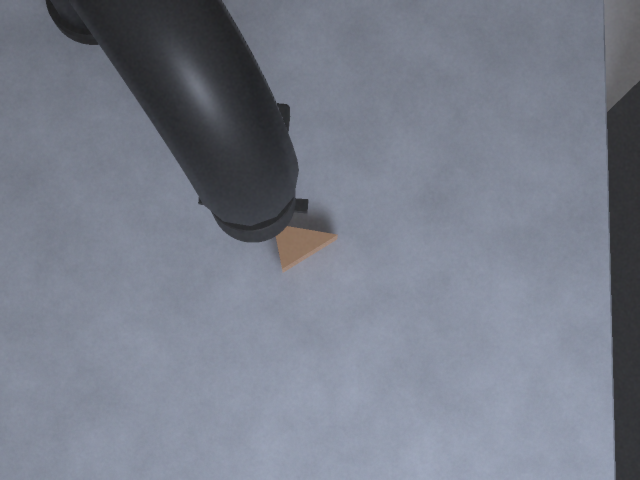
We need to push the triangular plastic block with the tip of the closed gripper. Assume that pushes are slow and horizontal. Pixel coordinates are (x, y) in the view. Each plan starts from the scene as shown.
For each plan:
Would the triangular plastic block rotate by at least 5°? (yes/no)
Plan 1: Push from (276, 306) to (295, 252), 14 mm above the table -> yes
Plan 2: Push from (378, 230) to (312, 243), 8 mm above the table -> no
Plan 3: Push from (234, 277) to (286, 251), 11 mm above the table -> no
